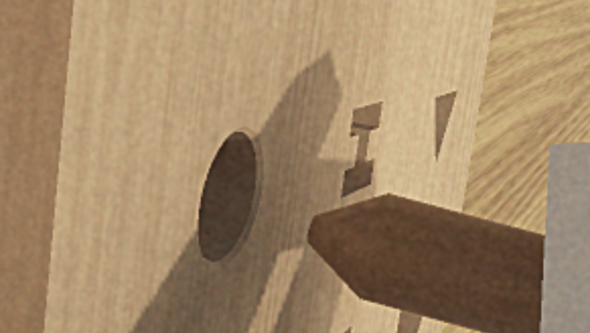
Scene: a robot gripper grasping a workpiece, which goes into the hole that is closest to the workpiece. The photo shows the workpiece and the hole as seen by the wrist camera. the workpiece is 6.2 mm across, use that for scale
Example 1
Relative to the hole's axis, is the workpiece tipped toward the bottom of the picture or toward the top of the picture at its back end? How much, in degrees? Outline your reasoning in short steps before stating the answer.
Tip at (312, 229)
10 mm back along its center line: (480, 274)
If it were straight, that would be at (479, 266)
The difference has a component of 7.5 px toward the bottom of the picture
At about 17.9 px/mm, that's 7.5 / 17.9 = 0.4 mm
Its back end leans asin(0.4 / 10) = 2° that way, so its tip points toward the top of the picture
Answer: 2° down

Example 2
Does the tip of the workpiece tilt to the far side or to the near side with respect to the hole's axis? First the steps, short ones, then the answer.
If it were straight, the workpiece would be seen about 71° from end-on
It's seen about 77° from end-on
Its back end leans 77 - 71 = 6° to the far side, so its tip points to the near side
Answer: Near side

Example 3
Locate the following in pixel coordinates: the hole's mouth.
(232, 197)

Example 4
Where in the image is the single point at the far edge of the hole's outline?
(257, 203)

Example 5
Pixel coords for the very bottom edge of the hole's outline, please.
(217, 262)

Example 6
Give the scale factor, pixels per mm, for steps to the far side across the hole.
6.9

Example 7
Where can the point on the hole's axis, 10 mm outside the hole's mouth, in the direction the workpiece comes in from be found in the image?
(393, 234)

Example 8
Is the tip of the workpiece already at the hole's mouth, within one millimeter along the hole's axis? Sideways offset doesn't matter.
No

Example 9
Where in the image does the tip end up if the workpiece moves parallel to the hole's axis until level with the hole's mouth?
(227, 209)

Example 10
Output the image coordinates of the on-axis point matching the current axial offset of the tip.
(317, 216)
